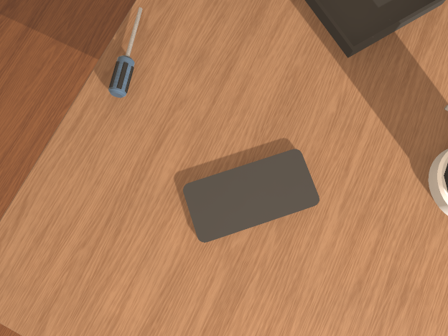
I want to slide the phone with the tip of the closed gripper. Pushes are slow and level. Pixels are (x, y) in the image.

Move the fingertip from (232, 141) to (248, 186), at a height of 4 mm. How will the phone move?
It slides along with almost no turn.
